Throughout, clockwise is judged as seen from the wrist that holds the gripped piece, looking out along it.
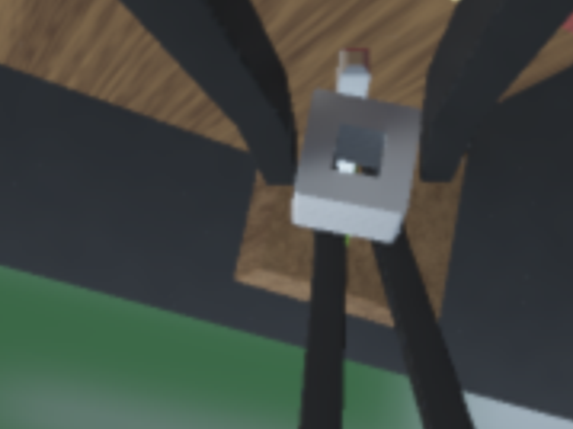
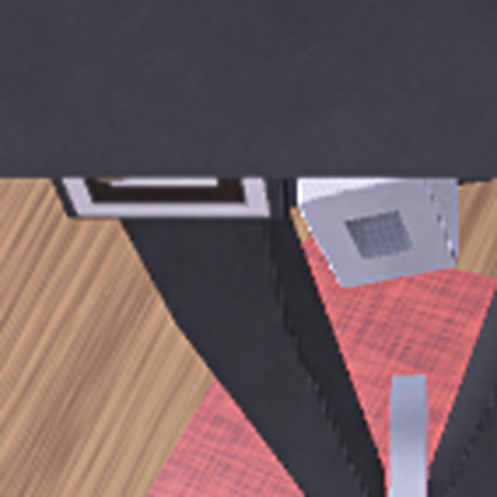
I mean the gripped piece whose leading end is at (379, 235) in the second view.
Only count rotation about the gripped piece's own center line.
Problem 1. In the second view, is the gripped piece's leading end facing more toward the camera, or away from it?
Toward

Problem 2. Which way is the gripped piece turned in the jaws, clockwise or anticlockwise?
Clockwise

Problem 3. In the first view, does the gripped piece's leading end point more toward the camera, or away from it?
Away
